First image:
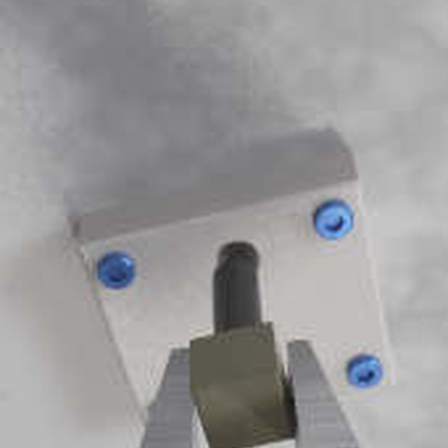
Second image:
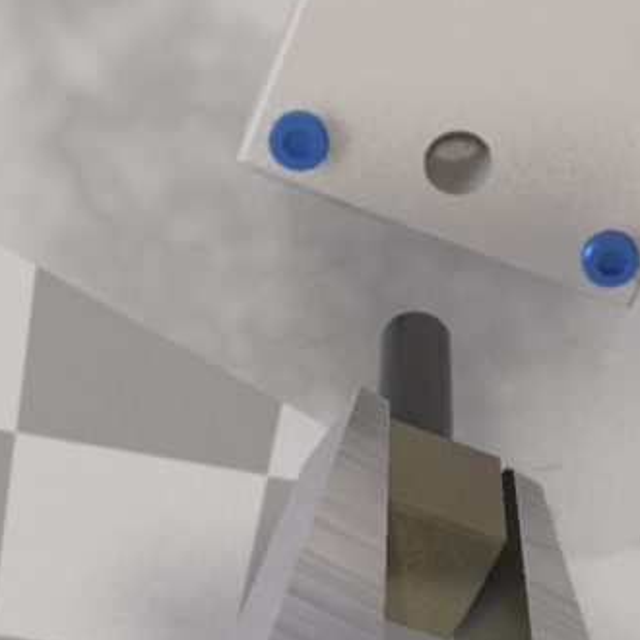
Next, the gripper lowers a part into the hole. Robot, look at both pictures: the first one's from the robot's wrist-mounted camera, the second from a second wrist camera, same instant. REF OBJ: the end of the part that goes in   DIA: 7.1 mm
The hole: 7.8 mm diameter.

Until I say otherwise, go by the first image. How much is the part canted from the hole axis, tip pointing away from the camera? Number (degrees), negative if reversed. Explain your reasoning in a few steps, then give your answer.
If it were straight, the part would be seen about 30° from end-on
It's seen about 27° from end-on
Its rear end leans 30 - 27 = 3° nearer to the camera, so its tip points further from the camera
So: 3
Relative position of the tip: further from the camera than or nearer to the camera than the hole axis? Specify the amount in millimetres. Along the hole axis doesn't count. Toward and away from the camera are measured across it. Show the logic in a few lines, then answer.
The first image: tip at (234, 277), hole at (237, 260)
The second image: tip at (415, 338), hole at (458, 163)
Let g be the gap along the axis, d the offset away from the first image's camera, and s the offset to the right in the first image
s ≈ -0.6 mm
In the first image it looks 2.5 mm out along the axis: 0.48 g + 0.88 d = 2.5
In the second image it looks 16.7 mm out along the axis: 0.36 g - 0.7 d - 0.61 s = 16.7
Solving: g = 24.7 mm, d = -10.6 mm
So: nearer, 10.6 mm
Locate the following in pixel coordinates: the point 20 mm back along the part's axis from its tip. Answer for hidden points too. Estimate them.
(239, 345)
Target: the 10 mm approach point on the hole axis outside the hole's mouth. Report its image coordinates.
(239, 290)
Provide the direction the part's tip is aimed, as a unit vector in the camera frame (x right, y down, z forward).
[-0.03, -0.59, 0.81]
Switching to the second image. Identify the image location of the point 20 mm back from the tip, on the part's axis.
(414, 451)
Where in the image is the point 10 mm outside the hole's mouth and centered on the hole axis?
(462, 196)
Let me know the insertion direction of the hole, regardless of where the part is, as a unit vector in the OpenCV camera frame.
[-0.02, -0.41, 0.91]
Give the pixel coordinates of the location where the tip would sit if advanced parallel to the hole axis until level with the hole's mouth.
(411, 239)
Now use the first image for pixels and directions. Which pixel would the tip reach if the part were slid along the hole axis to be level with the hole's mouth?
(230, 204)
